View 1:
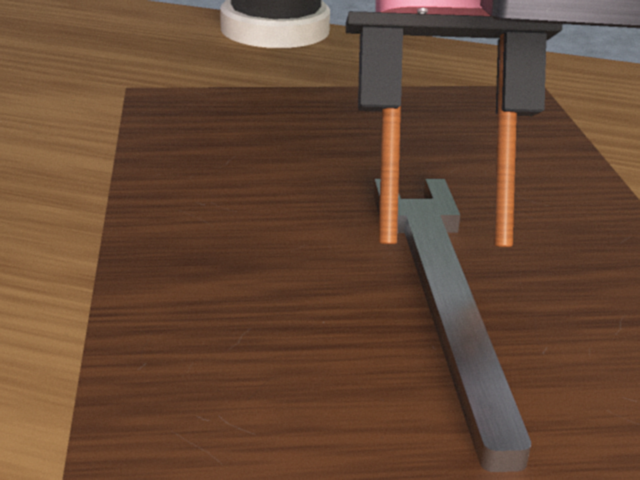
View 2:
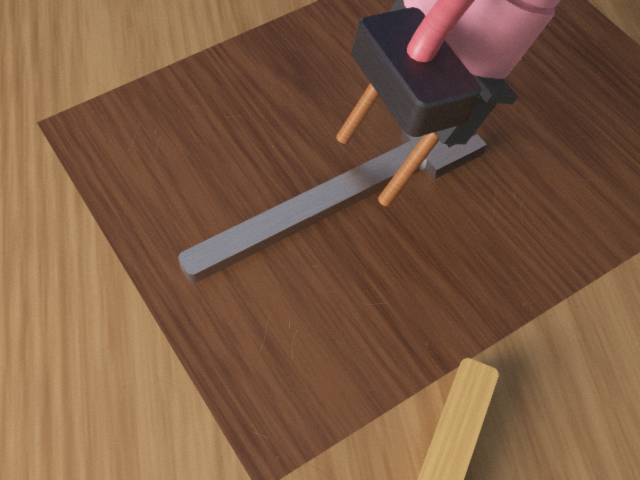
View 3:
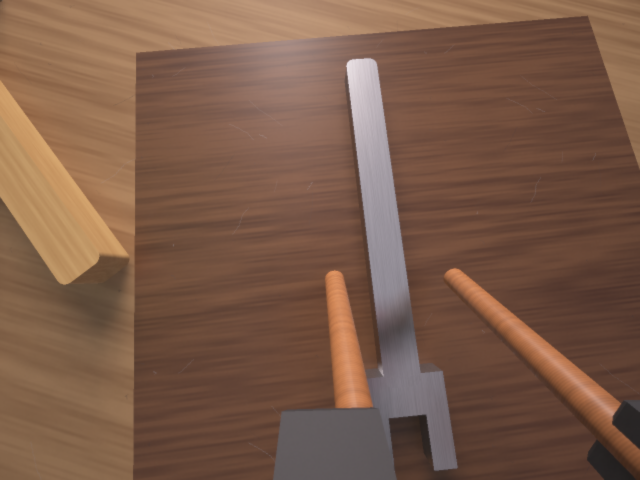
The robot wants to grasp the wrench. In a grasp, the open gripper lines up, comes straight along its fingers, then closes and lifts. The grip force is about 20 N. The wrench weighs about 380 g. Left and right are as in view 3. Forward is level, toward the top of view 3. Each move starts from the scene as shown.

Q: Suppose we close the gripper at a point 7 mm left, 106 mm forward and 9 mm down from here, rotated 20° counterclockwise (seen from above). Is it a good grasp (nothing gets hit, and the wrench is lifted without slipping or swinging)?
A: No.

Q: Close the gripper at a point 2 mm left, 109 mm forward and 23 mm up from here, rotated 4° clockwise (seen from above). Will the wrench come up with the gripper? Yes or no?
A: No

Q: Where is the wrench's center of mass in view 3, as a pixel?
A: [383, 258]

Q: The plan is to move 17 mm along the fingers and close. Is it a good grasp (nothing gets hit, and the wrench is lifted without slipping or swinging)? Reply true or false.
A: true

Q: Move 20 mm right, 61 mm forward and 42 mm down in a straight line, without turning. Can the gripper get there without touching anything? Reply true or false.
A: false
